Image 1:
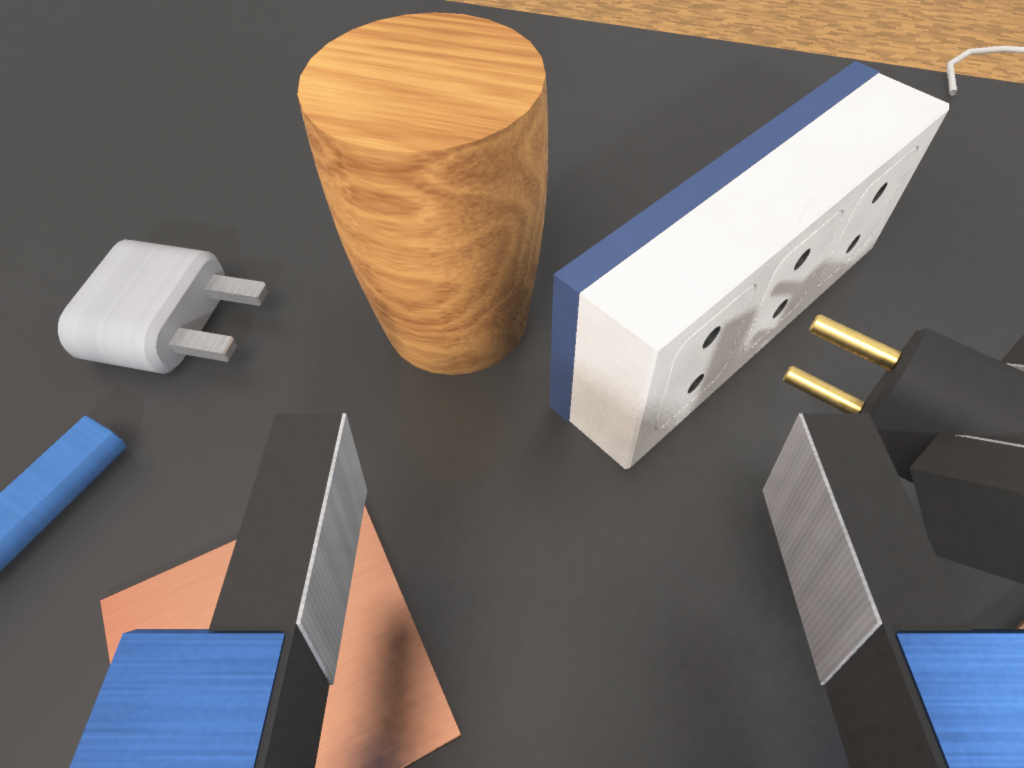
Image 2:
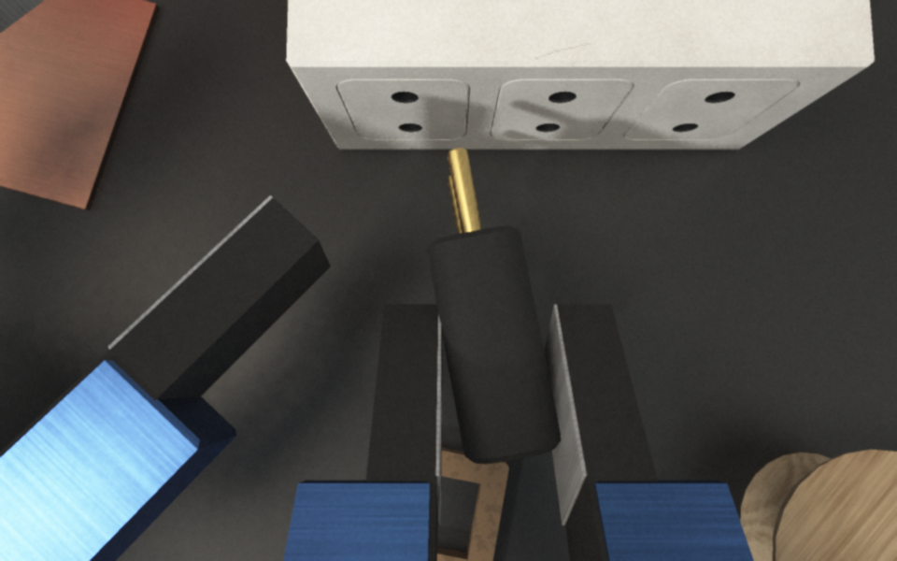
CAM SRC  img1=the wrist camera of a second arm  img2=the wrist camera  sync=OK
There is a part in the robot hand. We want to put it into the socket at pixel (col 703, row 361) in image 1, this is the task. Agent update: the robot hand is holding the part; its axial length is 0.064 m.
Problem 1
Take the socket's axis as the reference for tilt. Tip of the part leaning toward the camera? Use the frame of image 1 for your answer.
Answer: Yes

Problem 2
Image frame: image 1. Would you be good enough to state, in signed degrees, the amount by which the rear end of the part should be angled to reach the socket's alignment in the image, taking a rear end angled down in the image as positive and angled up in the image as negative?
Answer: +8°

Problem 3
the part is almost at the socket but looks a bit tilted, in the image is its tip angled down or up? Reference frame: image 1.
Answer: its tip is angled down.

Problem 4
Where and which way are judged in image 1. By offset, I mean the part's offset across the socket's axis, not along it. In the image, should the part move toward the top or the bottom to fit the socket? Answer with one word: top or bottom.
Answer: bottom
